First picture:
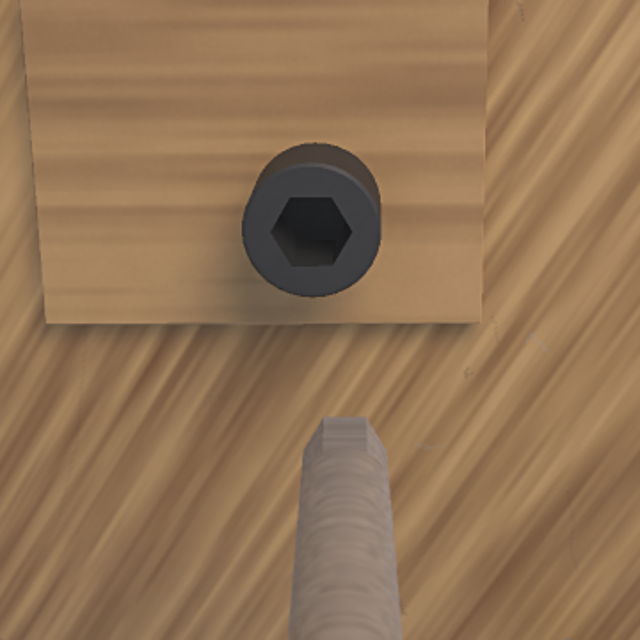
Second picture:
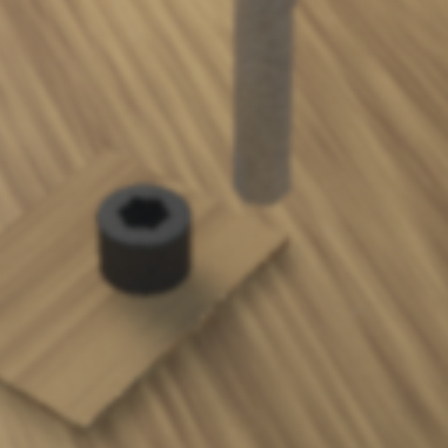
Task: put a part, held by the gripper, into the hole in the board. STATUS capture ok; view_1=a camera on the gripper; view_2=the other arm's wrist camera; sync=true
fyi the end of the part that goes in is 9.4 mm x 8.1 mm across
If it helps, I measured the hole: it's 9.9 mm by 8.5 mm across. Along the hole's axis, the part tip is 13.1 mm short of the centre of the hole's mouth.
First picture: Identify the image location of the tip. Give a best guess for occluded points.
(344, 448)
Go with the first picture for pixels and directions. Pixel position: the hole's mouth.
(311, 232)
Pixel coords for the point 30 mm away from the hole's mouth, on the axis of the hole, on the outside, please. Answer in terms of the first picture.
(294, 319)
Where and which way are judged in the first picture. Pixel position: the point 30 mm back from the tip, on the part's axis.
(344, 592)
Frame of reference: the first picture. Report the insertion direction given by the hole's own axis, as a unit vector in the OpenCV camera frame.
[0.03, -0.26, 0.97]
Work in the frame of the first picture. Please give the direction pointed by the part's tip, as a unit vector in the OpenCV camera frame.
[0.00, -0.22, 0.97]
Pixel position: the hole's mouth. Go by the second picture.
(143, 213)
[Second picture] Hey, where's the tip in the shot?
(261, 192)
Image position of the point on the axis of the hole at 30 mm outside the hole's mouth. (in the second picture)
(139, 75)
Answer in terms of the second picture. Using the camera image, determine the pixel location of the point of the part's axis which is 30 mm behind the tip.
(263, 38)
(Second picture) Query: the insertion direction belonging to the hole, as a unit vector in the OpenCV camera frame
[0.03, 0.74, 0.67]
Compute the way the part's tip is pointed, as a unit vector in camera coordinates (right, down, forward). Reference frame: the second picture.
[0.05, 0.77, 0.64]
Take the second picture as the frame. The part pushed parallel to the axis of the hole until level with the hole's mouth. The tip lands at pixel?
(259, 250)
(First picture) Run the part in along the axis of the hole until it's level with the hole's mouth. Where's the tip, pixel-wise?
(347, 400)
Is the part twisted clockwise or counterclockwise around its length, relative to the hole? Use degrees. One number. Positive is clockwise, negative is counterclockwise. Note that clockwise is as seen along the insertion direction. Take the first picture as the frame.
1
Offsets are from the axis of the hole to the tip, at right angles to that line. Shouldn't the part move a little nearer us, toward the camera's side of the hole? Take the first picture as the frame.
Yes
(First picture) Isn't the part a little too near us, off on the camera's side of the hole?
No
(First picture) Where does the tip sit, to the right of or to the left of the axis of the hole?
Right
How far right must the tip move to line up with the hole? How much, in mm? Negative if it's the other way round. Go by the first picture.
-7
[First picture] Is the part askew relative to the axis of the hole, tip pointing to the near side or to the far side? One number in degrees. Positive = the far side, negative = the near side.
2
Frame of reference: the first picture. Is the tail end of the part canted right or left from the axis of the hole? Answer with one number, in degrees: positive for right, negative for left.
1
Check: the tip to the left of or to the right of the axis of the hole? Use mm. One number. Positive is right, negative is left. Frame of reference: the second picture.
20
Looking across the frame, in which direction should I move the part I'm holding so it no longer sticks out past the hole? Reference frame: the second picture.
To the left.
